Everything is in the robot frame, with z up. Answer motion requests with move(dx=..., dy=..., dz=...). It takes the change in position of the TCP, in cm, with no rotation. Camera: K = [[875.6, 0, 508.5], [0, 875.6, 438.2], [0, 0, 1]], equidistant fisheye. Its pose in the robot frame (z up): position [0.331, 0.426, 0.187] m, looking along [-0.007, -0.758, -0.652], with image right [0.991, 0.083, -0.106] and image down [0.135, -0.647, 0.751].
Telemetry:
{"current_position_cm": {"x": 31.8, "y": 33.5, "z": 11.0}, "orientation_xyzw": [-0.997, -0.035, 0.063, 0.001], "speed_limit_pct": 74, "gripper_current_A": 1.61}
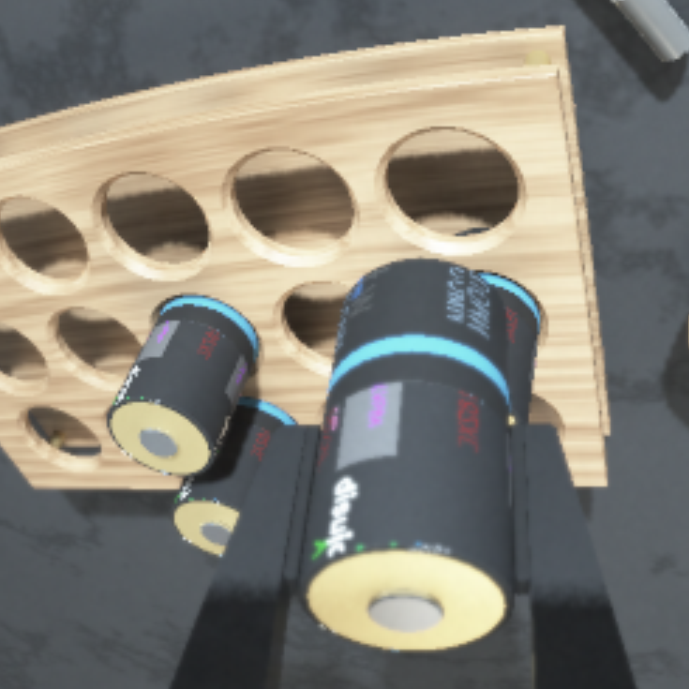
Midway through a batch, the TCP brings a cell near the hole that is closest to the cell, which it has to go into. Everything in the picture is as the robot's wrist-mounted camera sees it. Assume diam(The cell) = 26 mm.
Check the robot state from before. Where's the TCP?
{"x": 31.8, "y": 33.5, "z": 11.0}
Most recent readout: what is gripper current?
1.61 A
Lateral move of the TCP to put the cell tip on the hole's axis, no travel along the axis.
move(dx=-0.2, dy=-0.3, dz=0.0)
